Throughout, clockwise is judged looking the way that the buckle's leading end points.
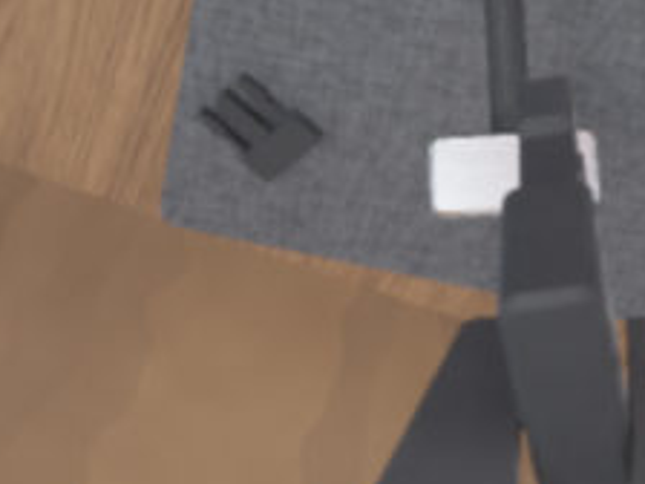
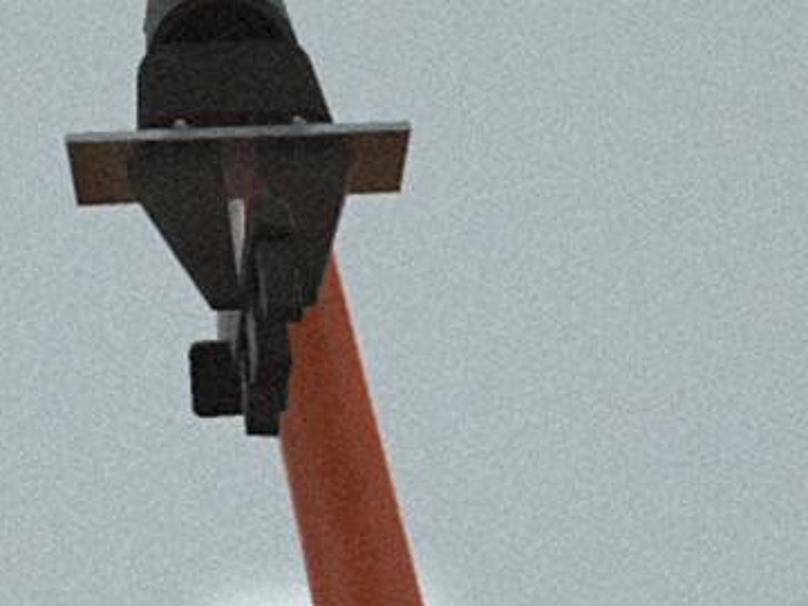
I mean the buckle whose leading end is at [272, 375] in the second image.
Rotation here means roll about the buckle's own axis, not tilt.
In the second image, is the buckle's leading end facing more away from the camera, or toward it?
Toward
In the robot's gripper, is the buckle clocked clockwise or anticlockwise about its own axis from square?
Anticlockwise
